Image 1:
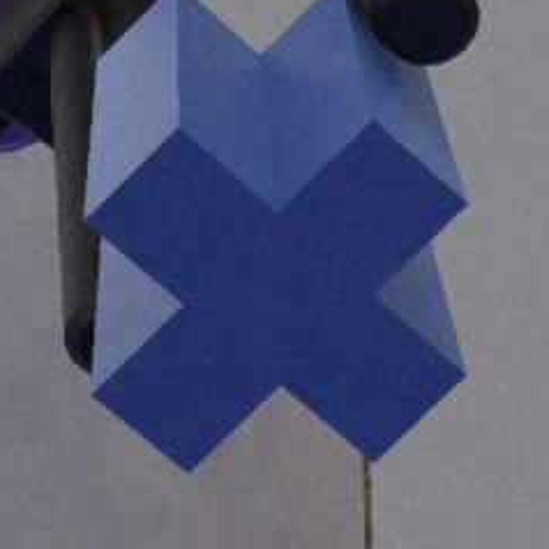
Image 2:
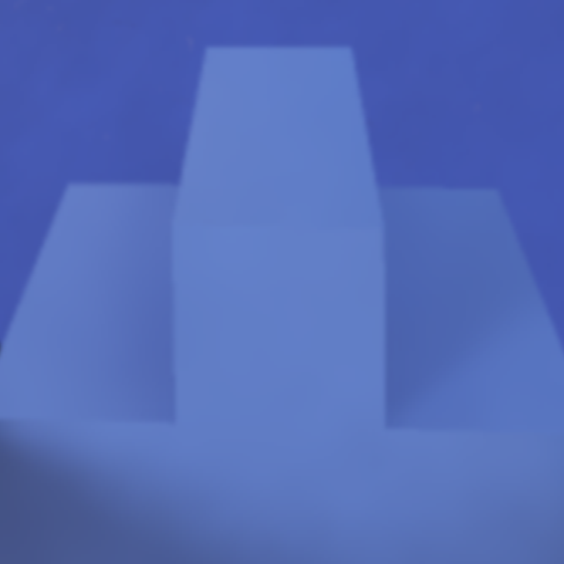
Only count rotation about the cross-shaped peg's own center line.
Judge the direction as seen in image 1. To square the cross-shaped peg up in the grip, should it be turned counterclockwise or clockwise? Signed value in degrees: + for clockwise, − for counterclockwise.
-2.9
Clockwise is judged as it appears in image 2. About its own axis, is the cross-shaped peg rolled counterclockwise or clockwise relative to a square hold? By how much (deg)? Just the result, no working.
Counterclockwise, 2.9°
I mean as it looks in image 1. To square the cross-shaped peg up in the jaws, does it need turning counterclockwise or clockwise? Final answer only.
Counterclockwise
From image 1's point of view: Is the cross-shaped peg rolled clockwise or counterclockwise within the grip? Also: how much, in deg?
Clockwise, 2.9°
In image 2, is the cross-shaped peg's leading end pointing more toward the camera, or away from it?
Away
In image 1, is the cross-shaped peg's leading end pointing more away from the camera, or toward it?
Toward
